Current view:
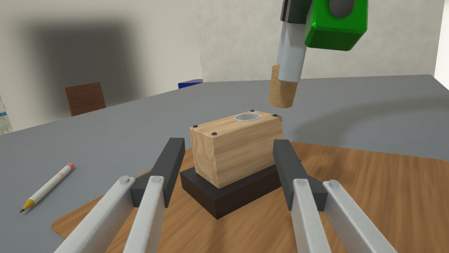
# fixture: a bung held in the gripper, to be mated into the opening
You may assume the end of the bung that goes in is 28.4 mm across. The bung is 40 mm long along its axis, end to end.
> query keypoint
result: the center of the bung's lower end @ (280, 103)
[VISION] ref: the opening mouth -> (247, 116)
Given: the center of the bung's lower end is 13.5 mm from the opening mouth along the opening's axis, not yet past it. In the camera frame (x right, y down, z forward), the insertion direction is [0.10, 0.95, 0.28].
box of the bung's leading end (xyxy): [268, 98, 292, 108]
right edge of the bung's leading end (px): (292, 104)
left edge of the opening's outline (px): (235, 117)
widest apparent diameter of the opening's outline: 25 px
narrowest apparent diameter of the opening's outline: 6 px
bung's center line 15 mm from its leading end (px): (282, 90)
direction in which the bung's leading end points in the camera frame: [-0.05, 0.87, 0.49]
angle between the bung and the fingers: 4 degrees
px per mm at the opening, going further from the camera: 0.2
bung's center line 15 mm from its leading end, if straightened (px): (280, 90)
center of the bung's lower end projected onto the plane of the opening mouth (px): (280, 114)
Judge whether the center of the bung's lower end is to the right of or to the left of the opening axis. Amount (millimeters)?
39 mm right
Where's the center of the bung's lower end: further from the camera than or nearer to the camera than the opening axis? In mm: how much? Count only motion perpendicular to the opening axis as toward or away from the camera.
Unclear from this view: somewhere between 10 mm nearer and 9 mm further. A closer look or another angle would help.
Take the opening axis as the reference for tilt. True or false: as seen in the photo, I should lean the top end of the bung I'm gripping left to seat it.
True
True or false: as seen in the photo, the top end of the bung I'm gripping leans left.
False
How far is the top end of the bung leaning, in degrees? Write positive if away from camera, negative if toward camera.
-11°
